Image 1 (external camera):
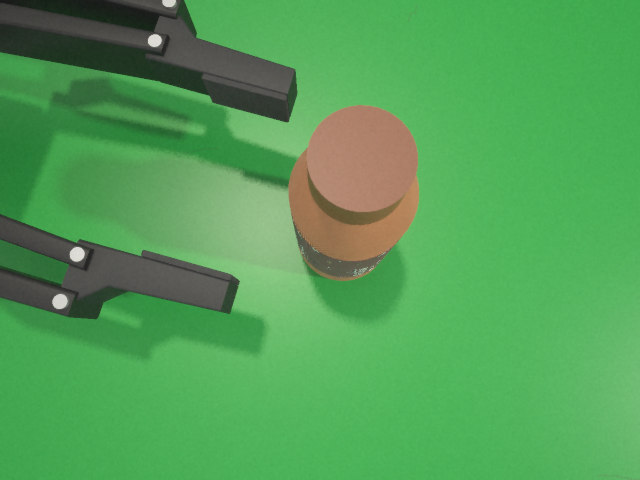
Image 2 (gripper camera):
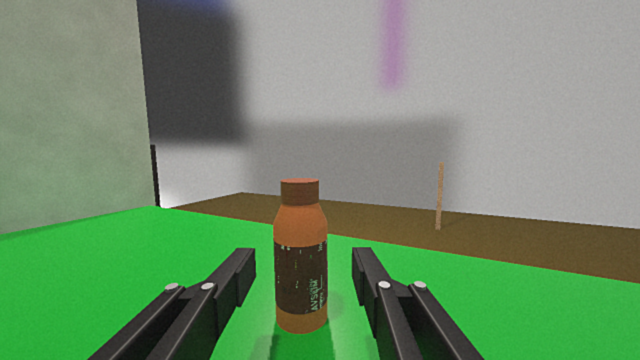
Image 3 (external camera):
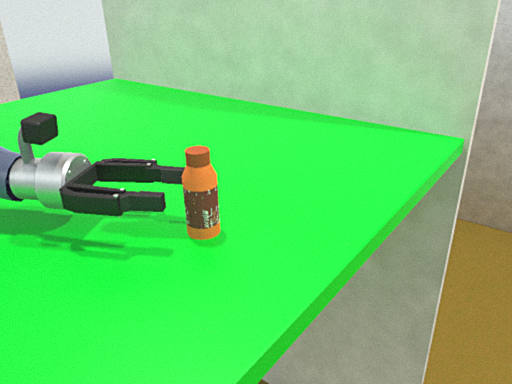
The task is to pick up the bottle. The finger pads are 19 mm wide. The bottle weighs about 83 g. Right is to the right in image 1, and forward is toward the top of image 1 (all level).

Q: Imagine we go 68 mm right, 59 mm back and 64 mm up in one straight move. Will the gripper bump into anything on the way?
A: Yes.
